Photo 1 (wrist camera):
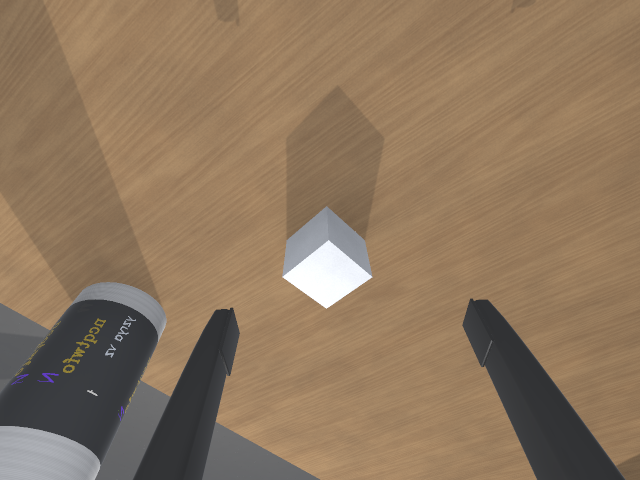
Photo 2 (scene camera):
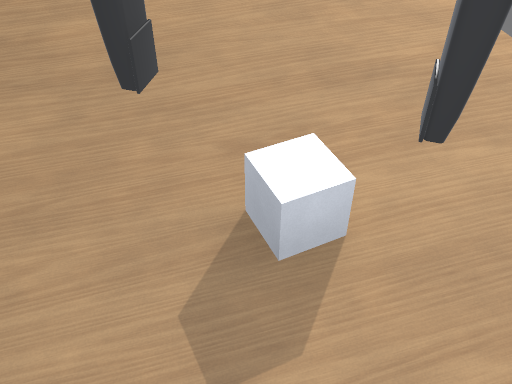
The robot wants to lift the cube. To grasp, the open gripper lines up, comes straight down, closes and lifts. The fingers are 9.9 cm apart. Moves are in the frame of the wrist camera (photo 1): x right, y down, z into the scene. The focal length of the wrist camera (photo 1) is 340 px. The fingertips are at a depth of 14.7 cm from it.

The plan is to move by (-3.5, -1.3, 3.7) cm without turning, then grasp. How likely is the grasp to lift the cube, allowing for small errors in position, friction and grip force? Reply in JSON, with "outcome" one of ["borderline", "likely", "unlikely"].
{"outcome": "borderline"}
